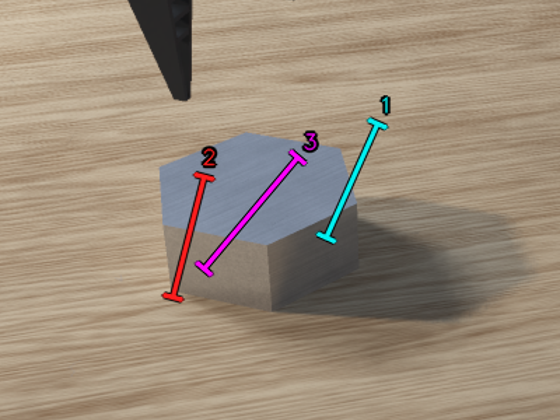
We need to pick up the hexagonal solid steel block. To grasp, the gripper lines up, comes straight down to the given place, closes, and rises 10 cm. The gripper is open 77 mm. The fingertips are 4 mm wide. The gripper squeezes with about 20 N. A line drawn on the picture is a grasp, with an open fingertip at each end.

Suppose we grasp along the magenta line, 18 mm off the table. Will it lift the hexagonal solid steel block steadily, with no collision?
Yes.
